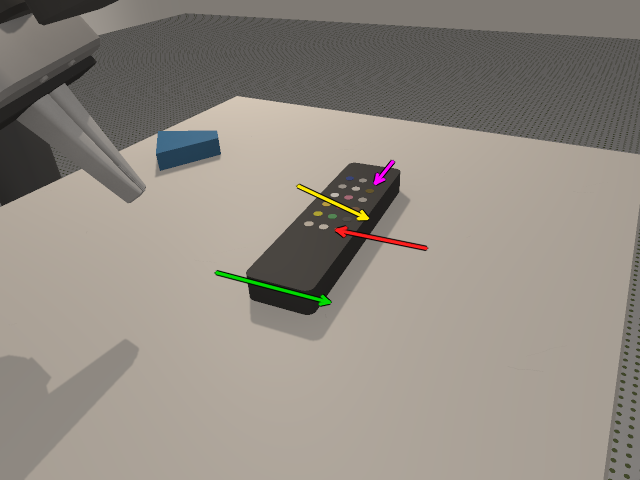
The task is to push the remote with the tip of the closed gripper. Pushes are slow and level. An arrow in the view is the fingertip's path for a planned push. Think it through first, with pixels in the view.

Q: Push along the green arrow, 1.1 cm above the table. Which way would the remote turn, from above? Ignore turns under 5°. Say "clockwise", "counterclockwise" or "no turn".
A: Center of mass: [334, 225]
Path: [216, 272] to [329, 302]
Looking along the push, its line passes 8.7 cm right of the center of mass.
Pushing on the right turns it counterclockwise.
Answer: counterclockwise
